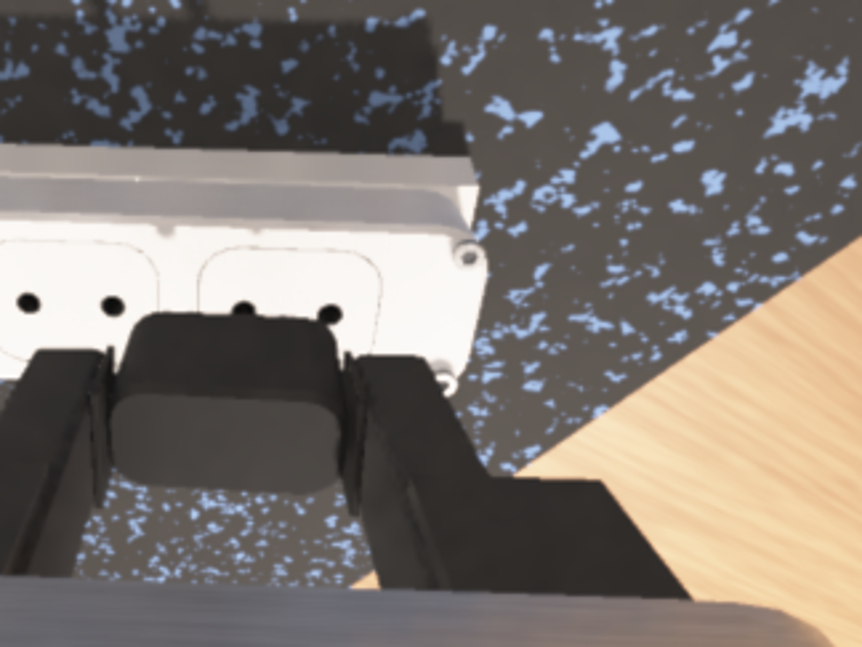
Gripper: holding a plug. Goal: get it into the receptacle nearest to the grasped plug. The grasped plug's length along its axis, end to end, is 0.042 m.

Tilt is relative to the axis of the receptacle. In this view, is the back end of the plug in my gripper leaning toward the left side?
Yes

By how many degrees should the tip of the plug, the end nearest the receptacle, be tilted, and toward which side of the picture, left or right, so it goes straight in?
2° to the left

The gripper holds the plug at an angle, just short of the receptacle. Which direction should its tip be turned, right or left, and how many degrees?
Left, 2 degrees

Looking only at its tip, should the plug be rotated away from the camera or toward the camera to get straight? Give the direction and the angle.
Toward the camera, 2°

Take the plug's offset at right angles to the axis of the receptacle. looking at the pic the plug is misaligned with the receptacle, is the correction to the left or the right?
to the right

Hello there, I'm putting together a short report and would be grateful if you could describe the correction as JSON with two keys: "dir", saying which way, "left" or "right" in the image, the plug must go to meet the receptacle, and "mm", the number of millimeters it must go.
{"dir": "right", "mm": 10.9}

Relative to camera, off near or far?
Near

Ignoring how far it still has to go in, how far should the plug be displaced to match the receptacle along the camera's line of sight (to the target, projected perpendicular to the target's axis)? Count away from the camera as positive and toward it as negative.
+4.3 mm
